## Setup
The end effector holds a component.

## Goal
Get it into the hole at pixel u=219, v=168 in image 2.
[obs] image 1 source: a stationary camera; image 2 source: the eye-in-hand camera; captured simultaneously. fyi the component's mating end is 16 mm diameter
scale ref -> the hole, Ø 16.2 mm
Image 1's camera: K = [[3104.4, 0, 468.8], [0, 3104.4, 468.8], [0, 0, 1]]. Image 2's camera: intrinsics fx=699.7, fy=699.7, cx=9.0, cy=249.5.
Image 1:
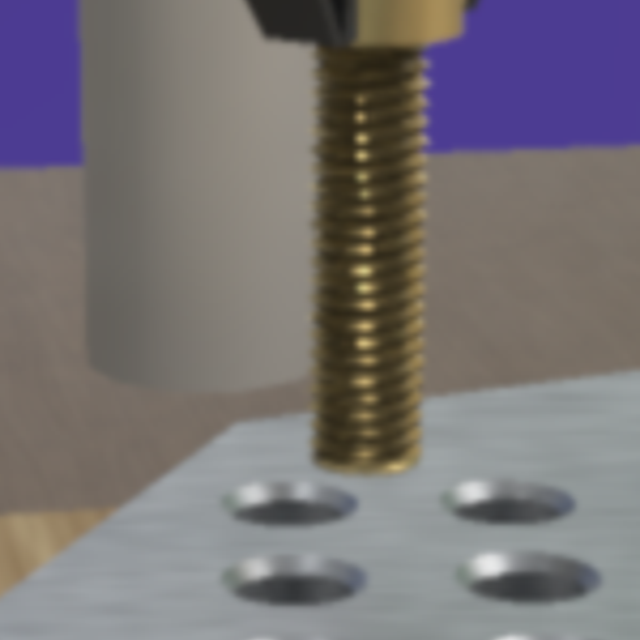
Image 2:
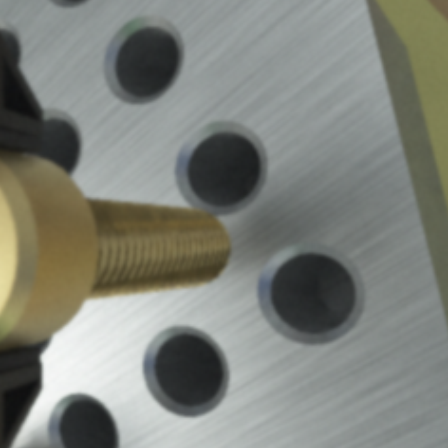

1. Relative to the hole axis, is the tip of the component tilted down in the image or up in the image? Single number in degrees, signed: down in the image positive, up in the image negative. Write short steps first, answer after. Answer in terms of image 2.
Tip at [194, 248]
50 mm back along its center line: [56, 249]
If it were straight, that would be at [56, 247]
The difference has a component of 1.3 px down in the image
At about 7.0 px/mm, that's 1.3 / 7.0 = 0.2 mm
Its tail end leans asin(0.2 / 50) = 0° that way
Answer: 0
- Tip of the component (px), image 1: [365, 460]
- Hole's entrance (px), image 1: [294, 579]
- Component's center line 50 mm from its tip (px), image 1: [369, 102]
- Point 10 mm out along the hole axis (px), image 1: [294, 509]
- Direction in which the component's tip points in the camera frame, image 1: [-0.02, 0.95, 0.31]
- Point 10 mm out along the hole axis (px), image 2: [201, 164]
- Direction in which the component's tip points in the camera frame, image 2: [0.60, -0.01, 0.80]
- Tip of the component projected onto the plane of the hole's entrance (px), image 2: [216, 248]
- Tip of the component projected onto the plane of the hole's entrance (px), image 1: [364, 545]
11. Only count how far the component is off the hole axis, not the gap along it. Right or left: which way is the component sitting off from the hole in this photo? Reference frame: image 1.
right
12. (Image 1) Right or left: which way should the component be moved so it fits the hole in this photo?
left
